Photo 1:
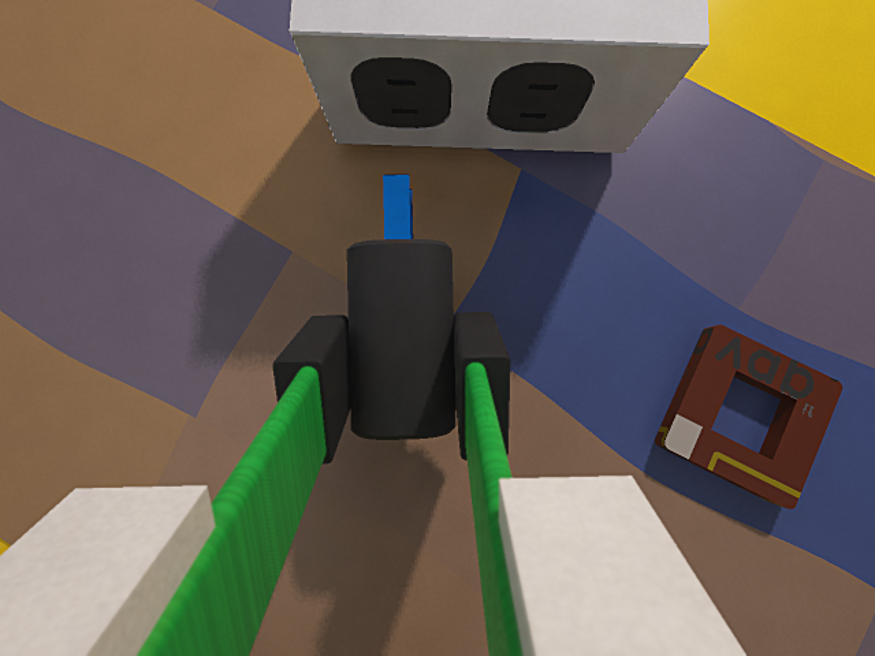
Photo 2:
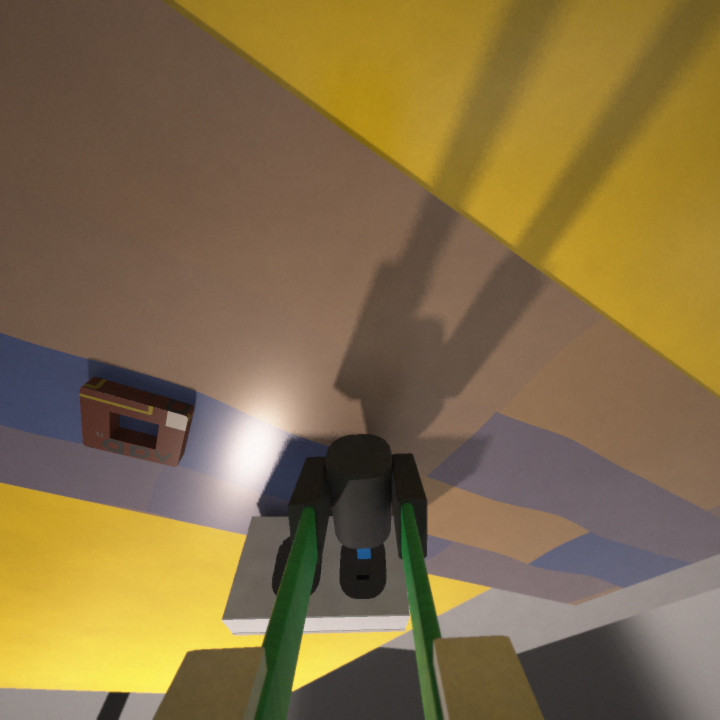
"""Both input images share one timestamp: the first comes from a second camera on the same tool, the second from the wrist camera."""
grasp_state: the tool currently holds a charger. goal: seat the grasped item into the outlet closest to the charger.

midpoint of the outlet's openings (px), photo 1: [403, 97]
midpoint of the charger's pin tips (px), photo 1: [398, 182]
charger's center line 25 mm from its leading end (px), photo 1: [400, 279]
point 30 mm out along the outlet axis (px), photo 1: [397, 207]
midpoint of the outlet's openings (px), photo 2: [363, 563]
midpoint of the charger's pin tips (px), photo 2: [364, 544]
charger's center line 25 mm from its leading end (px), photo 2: [362, 513]
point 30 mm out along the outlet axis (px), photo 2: [364, 538]
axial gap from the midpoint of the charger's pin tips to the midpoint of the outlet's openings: 23 mm
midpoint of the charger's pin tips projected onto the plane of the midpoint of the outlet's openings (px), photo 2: [363, 563]
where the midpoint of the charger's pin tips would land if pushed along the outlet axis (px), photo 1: [402, 98]
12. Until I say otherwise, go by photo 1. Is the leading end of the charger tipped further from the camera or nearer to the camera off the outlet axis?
nearer
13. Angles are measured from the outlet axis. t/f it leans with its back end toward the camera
false
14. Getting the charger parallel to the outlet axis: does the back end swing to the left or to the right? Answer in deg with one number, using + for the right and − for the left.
-4
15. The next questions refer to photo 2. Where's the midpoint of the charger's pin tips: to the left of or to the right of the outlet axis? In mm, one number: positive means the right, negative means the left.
0
